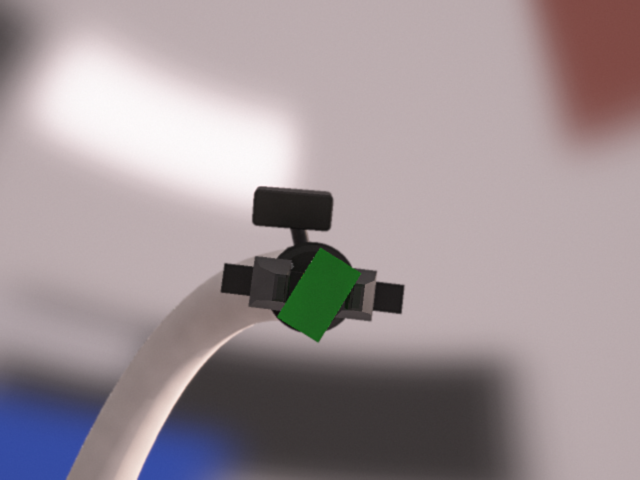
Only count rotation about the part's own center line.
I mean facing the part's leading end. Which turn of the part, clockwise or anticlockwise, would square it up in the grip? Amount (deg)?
25 degrees anticlockwise
